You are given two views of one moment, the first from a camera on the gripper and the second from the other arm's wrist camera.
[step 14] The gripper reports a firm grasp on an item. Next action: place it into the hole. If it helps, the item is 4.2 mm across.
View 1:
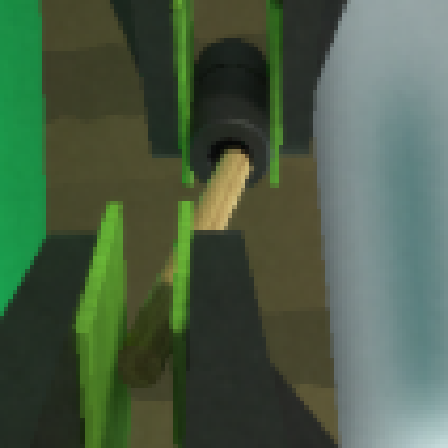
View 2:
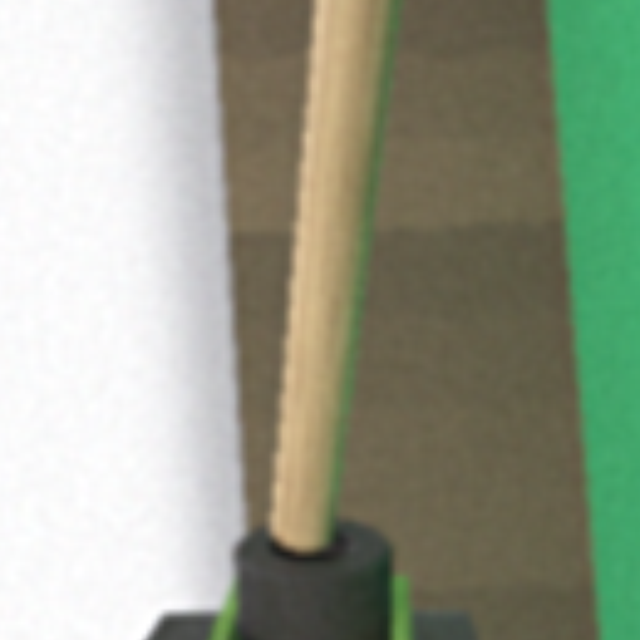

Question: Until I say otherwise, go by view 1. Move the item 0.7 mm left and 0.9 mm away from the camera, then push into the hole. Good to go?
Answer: Not yet. That move goes the wrong way. Swing the item's rear end 8° right and 15° away from the camera, pivoting on its leading end. Shift the item 0.7 mm left and 0.9 mm towards the camera. Then push it straight in.
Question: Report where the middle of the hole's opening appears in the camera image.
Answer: [229, 157]
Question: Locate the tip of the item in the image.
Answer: [234, 166]
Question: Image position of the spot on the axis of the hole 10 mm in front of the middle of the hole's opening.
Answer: [228, 200]
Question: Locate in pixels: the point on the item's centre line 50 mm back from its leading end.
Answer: [154, 331]
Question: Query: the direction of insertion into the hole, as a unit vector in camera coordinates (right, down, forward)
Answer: [0.01, -0.65, 0.76]
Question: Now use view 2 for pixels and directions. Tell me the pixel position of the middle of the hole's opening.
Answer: [312, 544]
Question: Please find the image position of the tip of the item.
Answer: [303, 530]
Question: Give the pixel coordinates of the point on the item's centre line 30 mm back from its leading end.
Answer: [351, 77]
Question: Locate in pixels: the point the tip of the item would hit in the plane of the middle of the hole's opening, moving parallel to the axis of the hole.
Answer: [303, 539]
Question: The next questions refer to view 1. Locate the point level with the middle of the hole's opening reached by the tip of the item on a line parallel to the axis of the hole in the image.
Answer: [234, 163]
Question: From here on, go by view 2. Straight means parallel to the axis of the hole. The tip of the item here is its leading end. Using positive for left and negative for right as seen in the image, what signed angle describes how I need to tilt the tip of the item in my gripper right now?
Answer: -7°
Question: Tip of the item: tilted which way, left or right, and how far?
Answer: 7° to the left
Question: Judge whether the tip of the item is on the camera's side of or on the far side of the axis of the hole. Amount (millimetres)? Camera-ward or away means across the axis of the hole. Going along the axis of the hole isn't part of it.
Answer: Far side, 0.9 mm
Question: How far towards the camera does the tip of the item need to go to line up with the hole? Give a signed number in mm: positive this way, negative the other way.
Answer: 0.9
